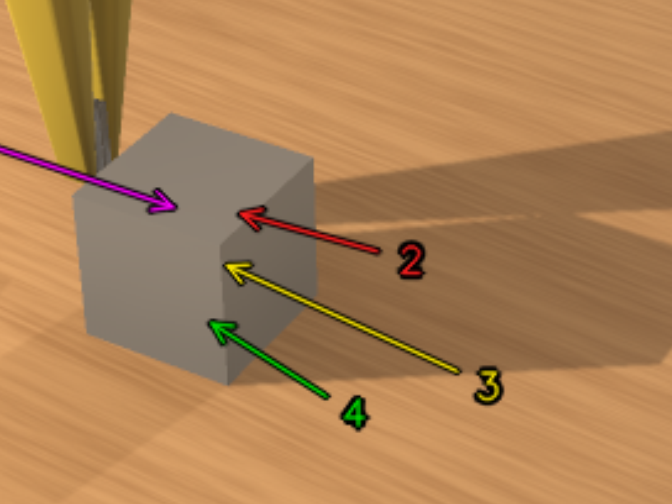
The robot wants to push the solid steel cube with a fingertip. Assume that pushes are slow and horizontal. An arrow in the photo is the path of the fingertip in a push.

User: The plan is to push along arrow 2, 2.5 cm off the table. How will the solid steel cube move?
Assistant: It slides along with almost no turn.
